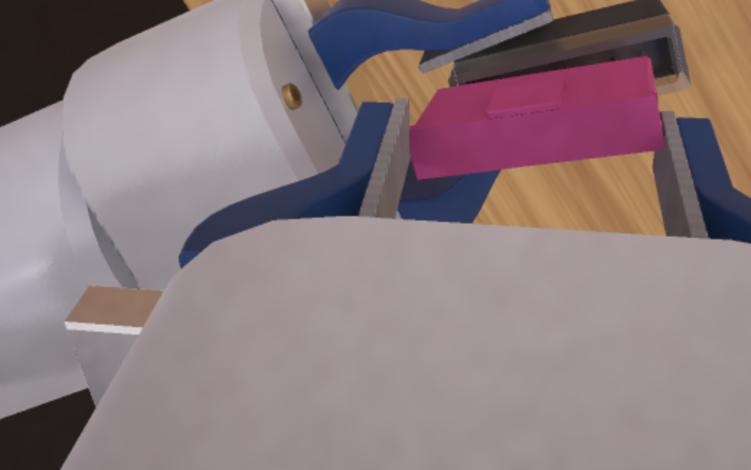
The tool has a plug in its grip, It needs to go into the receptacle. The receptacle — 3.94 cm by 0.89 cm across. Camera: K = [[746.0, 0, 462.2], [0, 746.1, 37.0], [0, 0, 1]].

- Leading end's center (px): (543,94)
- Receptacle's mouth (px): (567,82)
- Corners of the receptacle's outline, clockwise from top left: (458,83), (670,35), (680,81), (470,126)
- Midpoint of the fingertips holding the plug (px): (531,132)
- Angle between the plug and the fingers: 11°
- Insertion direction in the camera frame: [0.09, -0.28, 0.96]
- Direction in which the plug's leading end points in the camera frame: [0.22, -0.33, 0.92]
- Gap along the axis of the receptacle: 4.4 mm
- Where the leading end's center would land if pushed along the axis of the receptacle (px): (543,85)
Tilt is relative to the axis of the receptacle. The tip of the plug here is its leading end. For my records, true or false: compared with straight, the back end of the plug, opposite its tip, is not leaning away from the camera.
False
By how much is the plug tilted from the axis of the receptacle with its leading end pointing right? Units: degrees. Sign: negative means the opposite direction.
+8
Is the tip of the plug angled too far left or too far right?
Too far right
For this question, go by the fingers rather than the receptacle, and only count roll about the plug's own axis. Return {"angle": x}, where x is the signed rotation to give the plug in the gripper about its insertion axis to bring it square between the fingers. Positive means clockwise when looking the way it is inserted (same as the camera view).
{"angle": 15}
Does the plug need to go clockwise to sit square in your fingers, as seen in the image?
Yes
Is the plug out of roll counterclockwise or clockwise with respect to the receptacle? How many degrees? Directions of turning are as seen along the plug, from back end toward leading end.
Clockwise, 1°
